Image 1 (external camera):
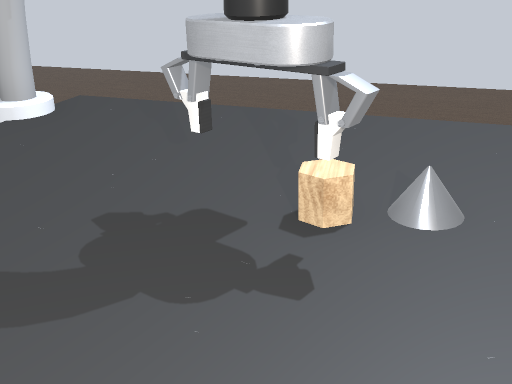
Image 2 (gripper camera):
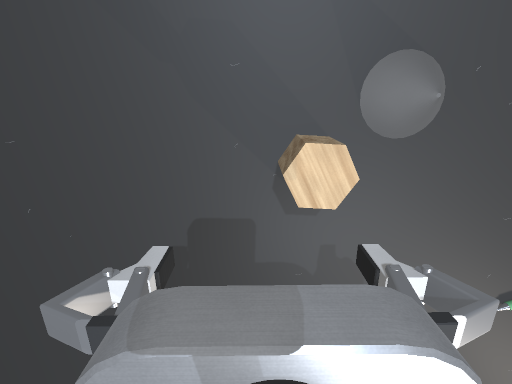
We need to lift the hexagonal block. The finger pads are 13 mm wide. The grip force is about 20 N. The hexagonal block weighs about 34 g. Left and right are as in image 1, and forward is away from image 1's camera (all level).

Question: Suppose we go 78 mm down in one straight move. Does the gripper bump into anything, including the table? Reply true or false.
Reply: true
